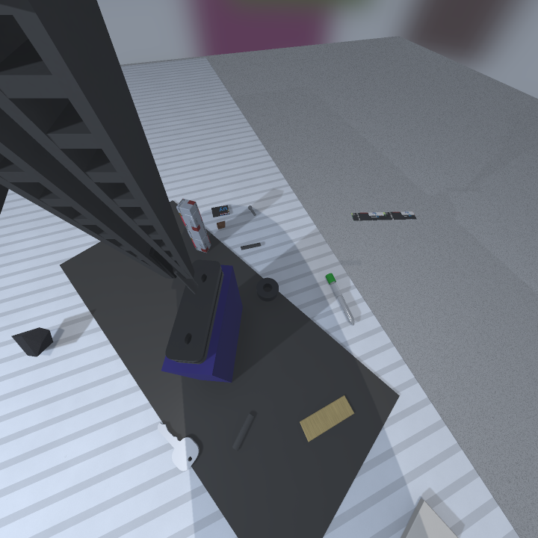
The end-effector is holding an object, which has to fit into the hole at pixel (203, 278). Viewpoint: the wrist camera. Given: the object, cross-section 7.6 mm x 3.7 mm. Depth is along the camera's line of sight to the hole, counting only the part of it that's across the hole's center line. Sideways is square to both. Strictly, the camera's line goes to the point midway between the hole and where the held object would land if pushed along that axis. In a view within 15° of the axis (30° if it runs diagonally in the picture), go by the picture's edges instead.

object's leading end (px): [195, 288]
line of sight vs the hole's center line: 32°
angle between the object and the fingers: 0°
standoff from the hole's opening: 27.4 mm
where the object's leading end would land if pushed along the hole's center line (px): [205, 303]
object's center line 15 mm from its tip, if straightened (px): [189, 278]

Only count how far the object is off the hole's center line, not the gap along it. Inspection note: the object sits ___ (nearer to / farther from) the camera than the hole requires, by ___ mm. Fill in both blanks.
Nearer to, 21.9 mm

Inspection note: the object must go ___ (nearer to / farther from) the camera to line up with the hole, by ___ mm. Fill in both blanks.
Farther from, 21.9 mm

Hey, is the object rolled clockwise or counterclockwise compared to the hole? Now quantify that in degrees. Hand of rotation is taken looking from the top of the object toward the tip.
Can't tell exactly from this view: probably between 11° clockwise and 21° counterclockwise. A closer look or another angle would help.

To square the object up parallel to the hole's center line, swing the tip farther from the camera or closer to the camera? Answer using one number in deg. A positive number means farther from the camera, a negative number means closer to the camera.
-3
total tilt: 5°
